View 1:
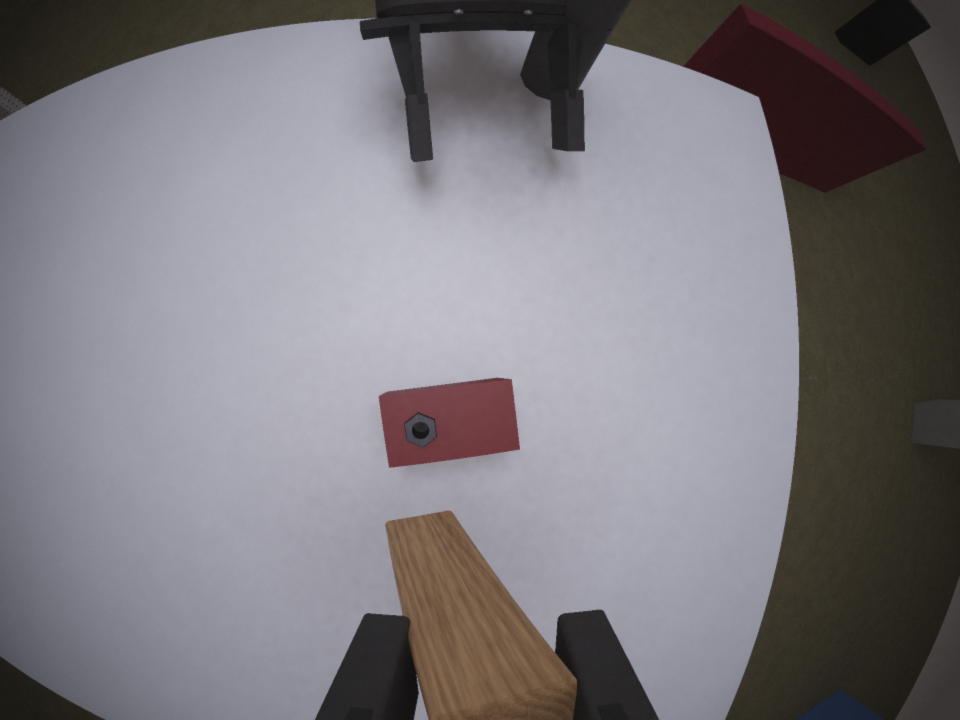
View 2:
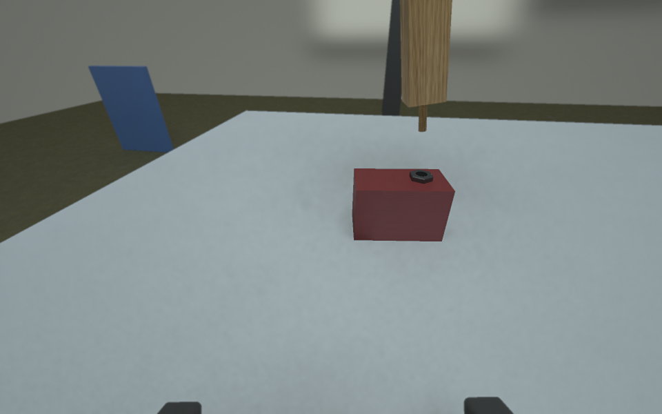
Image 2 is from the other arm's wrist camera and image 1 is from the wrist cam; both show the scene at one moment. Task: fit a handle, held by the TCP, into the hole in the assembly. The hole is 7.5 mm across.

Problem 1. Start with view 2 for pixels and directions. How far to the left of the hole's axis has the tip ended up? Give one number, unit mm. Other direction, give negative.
4.4
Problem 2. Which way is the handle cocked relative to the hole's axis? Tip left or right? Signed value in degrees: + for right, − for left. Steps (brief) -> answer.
Tip at (422, 130)
50 mm back along its center line: (423, 52)
If it were straight, that would be at (436, 51)
The difference has a component of 12.1 px left
At about 1.67 px/mm, that's 12.1 / 1.67 = 7.2 mm
Its back end leans asin(7.2 / 50) = 8° that way, so its tip points right
Answer: 8
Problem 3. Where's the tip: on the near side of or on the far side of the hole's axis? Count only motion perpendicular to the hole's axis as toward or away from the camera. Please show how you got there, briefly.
Tip at (422, 130), hole at (421, 173)
Gap along the axis ≈ 16.9 mm
Pushed straight in, it lands at (418, 153)
Its miss has a component of 20.1 px to the far side
Scale that way ≈ 0.55 px/mm
Offset = 20.1 / 0.55 = 36.5 mm
Answer: far side
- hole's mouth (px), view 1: (420, 430)
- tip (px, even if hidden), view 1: (416, 526)
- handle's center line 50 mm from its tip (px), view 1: (439, 584)
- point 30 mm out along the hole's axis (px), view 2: (430, 127)
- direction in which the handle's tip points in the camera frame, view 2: [0.16, 0.85, 0.51]
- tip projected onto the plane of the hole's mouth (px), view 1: (417, 512)
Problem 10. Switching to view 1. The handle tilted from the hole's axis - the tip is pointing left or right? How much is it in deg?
left, 9°
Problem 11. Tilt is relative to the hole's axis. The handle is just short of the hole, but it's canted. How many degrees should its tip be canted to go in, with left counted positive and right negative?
-9°
